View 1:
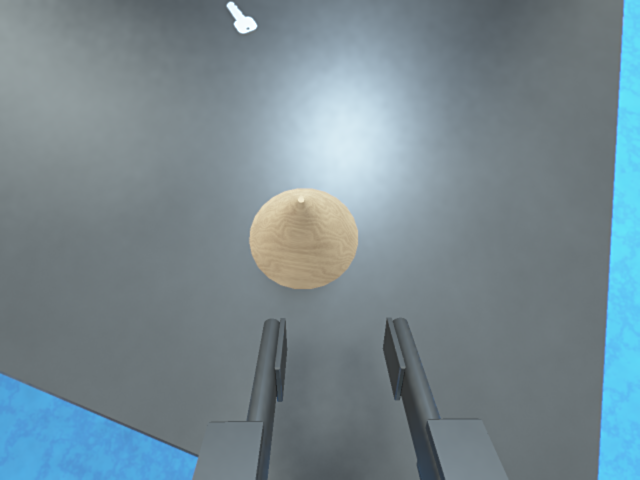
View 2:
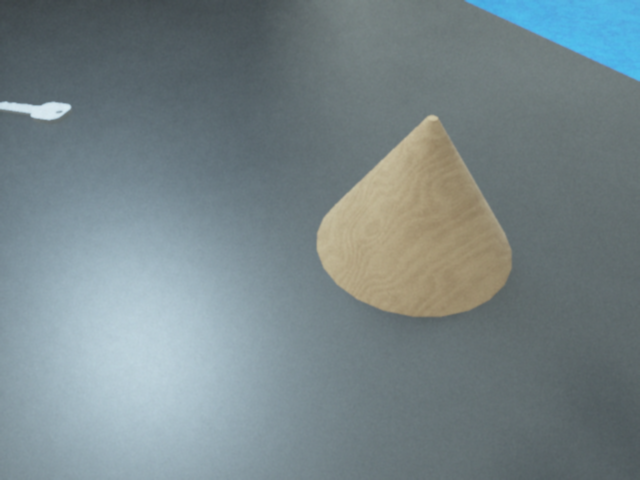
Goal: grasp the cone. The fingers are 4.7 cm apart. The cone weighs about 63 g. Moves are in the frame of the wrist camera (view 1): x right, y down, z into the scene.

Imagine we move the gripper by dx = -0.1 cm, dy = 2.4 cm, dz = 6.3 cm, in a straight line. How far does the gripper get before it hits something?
About 6.3 cm

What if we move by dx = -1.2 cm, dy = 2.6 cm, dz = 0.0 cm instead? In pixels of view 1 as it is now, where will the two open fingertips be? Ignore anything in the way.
[260, 387] and [358, 386]

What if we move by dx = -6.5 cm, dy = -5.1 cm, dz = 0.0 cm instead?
[150, 226] and [249, 226]

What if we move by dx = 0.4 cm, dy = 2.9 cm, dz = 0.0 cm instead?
[294, 393] and [392, 392]

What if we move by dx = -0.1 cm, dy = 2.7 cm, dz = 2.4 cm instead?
[289, 370] and [375, 369]

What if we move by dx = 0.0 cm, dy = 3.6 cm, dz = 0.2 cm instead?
[286, 407] and [383, 406]

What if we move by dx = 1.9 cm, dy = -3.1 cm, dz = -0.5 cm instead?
[326, 269] and [427, 269]

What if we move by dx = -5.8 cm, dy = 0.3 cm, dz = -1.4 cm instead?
[151, 348] and [258, 347]

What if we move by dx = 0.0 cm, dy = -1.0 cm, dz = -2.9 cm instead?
[279, 328] and [398, 327]
